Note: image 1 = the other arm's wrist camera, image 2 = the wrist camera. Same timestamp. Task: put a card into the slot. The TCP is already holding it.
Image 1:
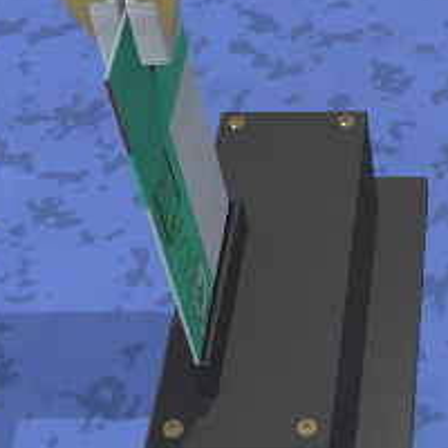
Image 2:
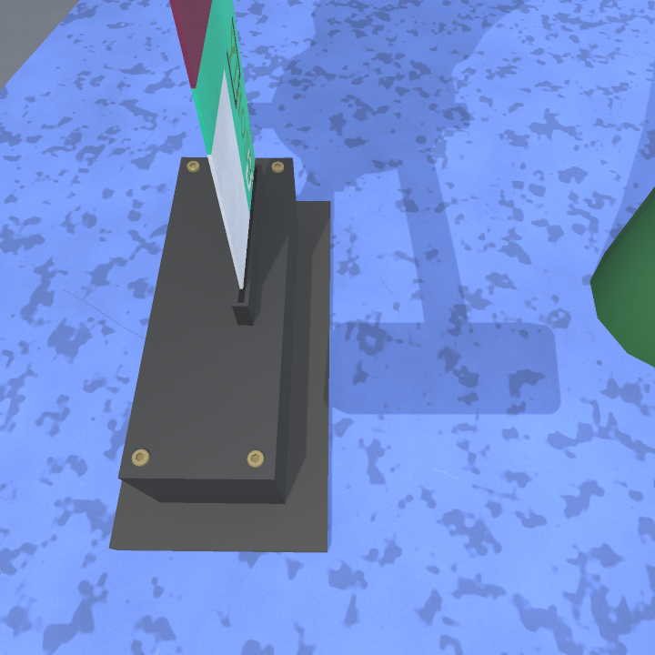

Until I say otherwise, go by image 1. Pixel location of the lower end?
(213, 280)
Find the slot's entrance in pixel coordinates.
(216, 276)
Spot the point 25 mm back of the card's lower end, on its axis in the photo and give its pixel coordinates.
(192, 208)
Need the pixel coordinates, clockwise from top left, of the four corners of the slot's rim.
(228, 202), (234, 202), (203, 357), (196, 357)
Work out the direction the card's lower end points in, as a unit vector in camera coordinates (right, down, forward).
[0.05, 0.65, 0.75]
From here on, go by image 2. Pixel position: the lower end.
(248, 219)
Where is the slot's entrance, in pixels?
(247, 229)
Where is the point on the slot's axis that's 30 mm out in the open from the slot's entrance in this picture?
(232, 158)
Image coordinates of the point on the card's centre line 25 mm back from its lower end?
(237, 159)
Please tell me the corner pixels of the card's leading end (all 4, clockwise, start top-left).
(252, 162), (254, 162), (243, 285), (240, 285)
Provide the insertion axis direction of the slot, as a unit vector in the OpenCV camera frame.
[0.00, 0.46, 0.89]
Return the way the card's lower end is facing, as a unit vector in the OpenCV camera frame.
[-0.02, 0.47, 0.88]
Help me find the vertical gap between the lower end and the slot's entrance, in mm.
2 mm
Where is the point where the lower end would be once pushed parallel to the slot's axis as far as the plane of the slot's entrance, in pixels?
(248, 222)
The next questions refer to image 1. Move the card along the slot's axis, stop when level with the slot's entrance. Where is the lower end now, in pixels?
(214, 284)
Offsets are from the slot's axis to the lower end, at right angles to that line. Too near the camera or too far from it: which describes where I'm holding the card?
Too near the camera.
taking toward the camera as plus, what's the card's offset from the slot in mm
+3 mm
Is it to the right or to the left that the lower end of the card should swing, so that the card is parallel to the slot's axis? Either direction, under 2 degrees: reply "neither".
neither
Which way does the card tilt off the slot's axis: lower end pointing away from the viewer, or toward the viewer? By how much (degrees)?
0 degrees
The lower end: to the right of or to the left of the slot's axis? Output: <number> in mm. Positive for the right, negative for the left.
-1
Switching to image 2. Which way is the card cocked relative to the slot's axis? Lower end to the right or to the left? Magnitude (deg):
left, 1 degree
